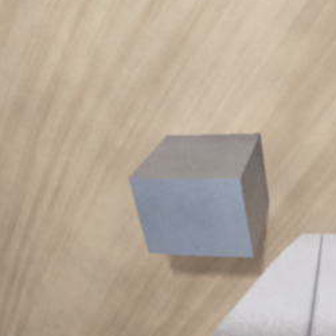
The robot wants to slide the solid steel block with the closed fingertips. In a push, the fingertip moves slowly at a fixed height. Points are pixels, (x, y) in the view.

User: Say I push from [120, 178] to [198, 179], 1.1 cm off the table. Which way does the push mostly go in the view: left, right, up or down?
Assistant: right

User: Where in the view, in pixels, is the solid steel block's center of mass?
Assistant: [205, 192]

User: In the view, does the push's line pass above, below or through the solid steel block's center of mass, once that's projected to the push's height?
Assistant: Through it

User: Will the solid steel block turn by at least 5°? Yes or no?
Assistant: No
